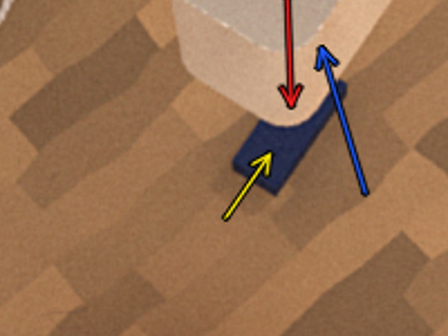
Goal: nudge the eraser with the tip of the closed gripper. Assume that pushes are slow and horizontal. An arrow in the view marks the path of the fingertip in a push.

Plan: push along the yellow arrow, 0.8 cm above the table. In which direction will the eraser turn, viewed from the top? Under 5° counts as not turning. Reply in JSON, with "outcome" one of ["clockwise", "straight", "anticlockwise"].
{"outcome": "straight"}
